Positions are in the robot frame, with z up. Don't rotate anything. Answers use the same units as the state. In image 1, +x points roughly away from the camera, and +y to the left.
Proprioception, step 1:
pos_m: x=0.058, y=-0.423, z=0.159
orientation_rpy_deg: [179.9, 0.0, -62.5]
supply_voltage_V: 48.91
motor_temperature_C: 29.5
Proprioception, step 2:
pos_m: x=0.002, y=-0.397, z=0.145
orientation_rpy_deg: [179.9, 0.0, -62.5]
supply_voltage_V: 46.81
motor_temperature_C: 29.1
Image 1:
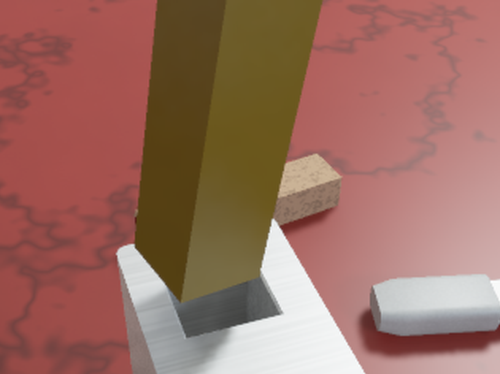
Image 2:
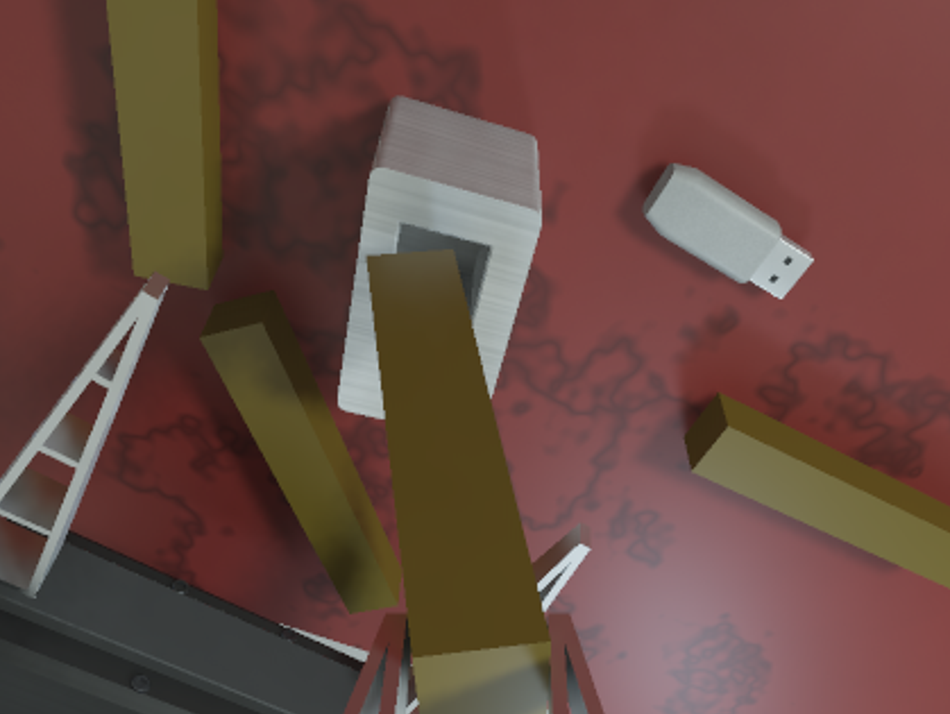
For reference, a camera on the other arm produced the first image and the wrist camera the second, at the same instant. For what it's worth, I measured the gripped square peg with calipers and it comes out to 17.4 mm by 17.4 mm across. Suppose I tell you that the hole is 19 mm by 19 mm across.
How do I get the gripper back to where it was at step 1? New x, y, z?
x=0.058, y=-0.423, z=0.159
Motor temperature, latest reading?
29.1 C
